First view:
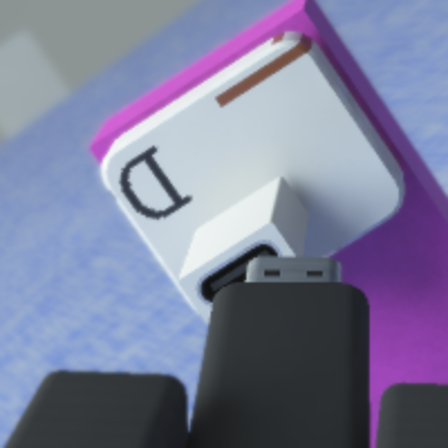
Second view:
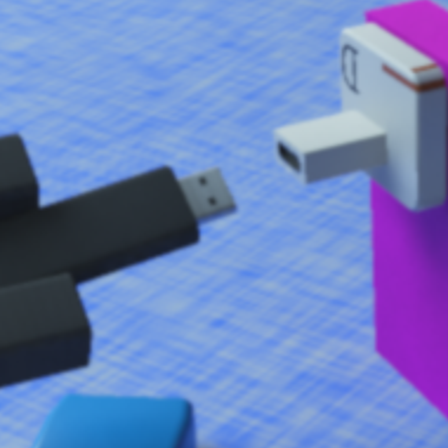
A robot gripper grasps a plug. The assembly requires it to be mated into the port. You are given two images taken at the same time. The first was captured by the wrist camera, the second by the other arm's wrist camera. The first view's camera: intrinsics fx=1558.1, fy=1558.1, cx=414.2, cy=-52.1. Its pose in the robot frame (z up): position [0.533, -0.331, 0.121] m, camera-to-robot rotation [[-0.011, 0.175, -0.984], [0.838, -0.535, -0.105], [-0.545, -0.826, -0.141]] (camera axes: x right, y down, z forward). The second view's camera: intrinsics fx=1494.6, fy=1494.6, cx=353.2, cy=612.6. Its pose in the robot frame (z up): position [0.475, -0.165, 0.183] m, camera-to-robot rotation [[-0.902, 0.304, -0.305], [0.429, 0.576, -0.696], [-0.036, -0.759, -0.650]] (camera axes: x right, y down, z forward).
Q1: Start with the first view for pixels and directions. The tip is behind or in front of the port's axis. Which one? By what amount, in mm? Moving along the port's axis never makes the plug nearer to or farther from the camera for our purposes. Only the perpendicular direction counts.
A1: in front, 7.2 mm
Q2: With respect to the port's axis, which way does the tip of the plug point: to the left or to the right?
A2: left
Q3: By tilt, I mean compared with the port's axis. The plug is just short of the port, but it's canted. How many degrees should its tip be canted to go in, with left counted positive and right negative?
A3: -2°
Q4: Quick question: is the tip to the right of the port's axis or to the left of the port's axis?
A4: right
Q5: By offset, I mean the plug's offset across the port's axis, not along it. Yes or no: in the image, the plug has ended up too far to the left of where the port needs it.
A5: No
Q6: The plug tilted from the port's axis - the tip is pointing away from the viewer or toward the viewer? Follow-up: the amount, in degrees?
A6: toward, 7°
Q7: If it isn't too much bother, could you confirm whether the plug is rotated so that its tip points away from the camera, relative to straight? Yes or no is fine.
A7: No
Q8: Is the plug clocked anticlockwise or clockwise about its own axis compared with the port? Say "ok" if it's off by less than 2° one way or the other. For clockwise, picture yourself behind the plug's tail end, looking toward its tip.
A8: clockwise
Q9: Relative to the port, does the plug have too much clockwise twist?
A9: Yes.
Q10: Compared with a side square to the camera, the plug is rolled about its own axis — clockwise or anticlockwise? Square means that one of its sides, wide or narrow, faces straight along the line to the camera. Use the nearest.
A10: anticlockwise
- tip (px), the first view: [294, 268]
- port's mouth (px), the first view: [239, 273]
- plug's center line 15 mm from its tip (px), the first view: [286, 358]
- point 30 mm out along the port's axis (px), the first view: [202, 411]
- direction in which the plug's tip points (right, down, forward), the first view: [-0.03, -0.28, 0.96]
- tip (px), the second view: [227, 188]
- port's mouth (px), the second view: [289, 157]
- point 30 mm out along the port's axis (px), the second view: [113, 200]
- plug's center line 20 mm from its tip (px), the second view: [104, 230]
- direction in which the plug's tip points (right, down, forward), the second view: [0.90, -0.37, 0.21]
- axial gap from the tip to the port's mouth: 14.4 mm
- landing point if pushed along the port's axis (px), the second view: [312, 167]
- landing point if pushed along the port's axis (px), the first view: [303, 214]
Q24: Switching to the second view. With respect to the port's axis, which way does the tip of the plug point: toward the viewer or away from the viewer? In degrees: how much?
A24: toward, 6°
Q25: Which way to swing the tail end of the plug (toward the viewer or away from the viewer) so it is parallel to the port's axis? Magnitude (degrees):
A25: toward, 6°
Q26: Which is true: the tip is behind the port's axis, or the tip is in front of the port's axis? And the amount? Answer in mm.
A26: in front, 8.4 mm
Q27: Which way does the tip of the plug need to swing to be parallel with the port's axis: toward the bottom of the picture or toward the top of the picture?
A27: down
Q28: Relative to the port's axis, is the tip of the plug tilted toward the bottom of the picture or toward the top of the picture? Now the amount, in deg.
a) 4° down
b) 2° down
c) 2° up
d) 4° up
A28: d
